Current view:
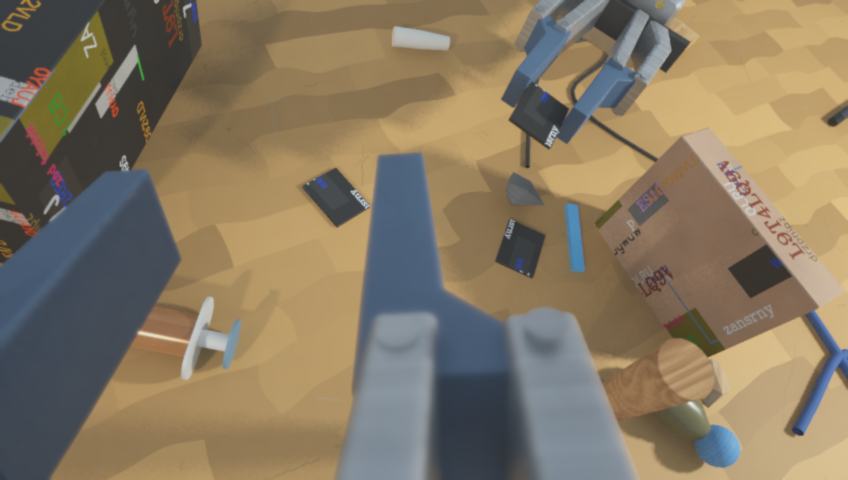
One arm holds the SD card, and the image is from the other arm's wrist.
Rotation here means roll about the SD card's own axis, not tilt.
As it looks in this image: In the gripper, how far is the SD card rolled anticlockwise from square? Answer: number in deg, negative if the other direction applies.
-9

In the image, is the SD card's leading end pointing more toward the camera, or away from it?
Toward

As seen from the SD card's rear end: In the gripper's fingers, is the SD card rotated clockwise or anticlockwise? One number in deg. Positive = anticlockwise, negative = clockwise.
+9
